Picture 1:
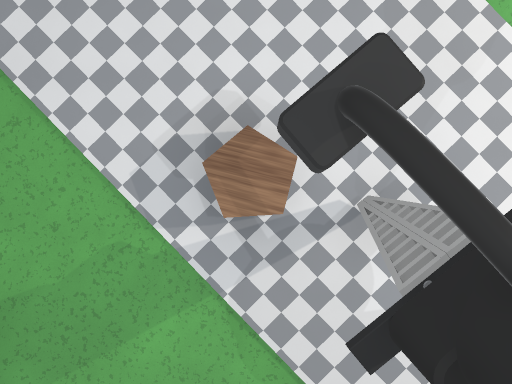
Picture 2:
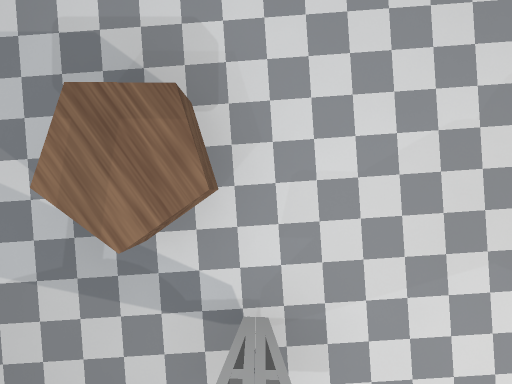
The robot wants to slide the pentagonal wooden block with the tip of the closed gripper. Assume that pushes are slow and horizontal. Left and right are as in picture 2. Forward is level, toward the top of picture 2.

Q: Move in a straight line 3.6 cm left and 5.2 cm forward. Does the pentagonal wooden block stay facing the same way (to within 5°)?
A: Yes.
